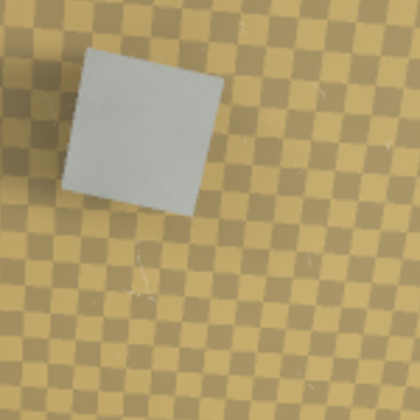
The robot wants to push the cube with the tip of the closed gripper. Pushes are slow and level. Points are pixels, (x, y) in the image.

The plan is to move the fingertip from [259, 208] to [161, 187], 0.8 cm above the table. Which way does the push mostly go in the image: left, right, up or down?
left

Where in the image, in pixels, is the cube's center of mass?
[139, 132]

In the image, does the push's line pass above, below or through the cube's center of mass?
Below it

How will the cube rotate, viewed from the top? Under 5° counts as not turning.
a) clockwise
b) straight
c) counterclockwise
a
